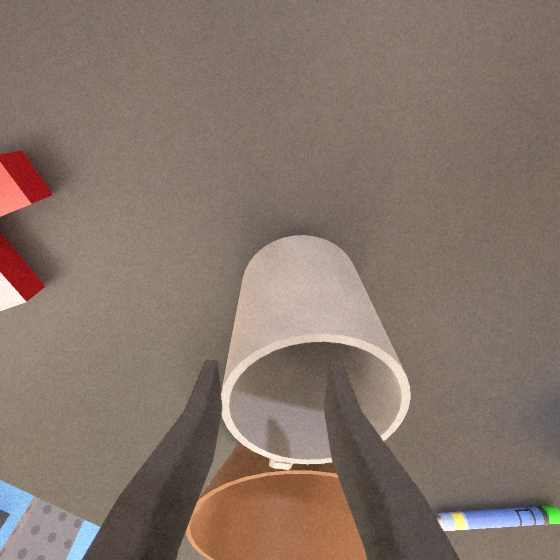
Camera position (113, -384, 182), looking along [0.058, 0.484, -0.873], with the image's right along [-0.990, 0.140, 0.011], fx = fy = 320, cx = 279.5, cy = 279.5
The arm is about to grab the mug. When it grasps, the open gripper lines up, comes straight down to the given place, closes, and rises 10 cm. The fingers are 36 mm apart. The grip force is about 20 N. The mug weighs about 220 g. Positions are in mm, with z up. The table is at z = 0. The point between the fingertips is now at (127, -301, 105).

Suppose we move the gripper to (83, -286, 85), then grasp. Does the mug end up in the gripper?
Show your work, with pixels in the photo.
Open fingertips: (340, 360) and (428, 360)
Their height above the table: 85 mm
Way in: clear.
The fingers overlap it by 10 mm from their tips.
Width at the pads: 16 mm
Once gripped, the pads press on it about 10° from head-on.
Weight: about 220 g
Center of mass: (301, 335), 40 mm horizontally from the middle of where it's gripped
The pads can hold that.
Answer: Yes.
